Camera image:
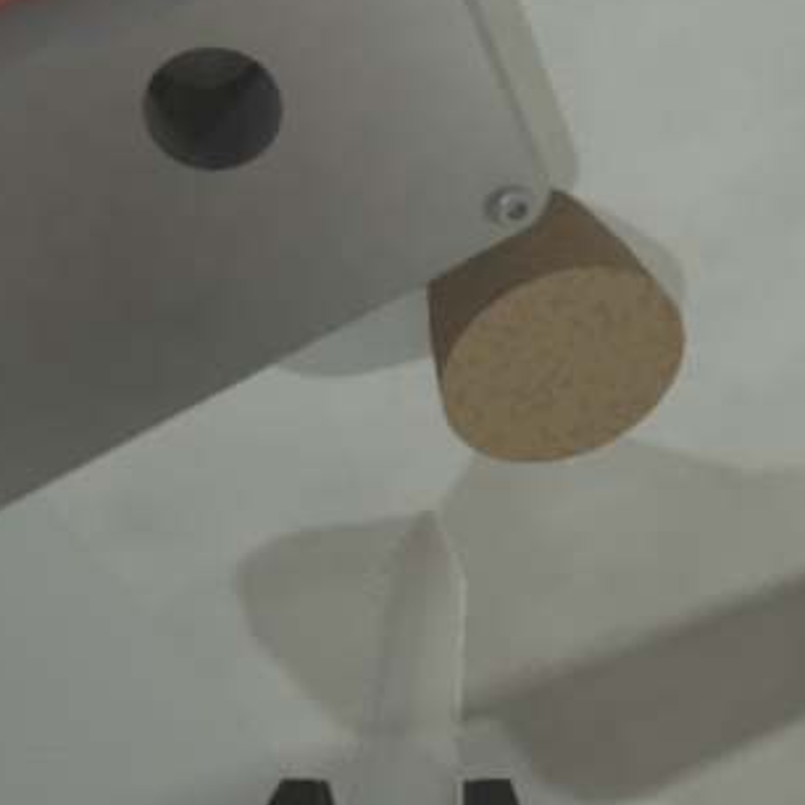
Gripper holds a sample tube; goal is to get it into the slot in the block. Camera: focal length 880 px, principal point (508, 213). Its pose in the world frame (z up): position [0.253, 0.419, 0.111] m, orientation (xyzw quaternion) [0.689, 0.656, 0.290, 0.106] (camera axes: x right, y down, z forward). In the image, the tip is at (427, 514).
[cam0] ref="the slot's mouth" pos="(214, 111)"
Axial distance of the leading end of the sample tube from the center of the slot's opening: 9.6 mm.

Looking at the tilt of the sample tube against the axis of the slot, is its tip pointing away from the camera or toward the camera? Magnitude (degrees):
Toward, 2 degrees
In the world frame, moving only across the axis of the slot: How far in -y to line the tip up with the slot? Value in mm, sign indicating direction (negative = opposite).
17
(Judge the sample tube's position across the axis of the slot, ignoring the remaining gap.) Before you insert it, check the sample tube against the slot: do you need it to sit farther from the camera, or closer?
Closer
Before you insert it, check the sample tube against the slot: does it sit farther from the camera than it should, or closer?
Farther
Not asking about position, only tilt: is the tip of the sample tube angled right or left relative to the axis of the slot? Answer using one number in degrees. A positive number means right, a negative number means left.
20
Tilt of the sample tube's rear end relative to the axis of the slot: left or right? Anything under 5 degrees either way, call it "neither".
Left
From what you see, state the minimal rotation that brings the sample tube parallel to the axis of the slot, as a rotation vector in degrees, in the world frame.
[-19, -5, 0]
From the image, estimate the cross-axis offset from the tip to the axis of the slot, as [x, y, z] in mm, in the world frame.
[-53.2, -17.2, -0.3]
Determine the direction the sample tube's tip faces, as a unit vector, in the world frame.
[-0.05, 0.26, -0.96]
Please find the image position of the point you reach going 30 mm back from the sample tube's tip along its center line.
(404, 779)
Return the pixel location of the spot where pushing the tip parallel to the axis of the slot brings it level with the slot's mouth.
(409, 459)
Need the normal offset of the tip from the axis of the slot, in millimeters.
56 mm
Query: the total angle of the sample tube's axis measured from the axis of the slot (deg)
20 degrees
